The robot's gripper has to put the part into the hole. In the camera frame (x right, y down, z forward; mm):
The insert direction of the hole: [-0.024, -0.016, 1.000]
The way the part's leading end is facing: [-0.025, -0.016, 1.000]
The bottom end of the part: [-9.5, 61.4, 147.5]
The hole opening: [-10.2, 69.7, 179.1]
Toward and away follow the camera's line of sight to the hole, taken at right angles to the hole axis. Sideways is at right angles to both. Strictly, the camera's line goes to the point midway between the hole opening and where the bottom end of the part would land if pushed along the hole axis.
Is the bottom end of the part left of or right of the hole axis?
Left

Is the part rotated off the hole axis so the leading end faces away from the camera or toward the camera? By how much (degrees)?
0.0 degrees

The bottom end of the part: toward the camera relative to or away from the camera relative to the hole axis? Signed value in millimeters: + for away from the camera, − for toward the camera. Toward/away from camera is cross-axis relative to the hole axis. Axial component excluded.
-8.8
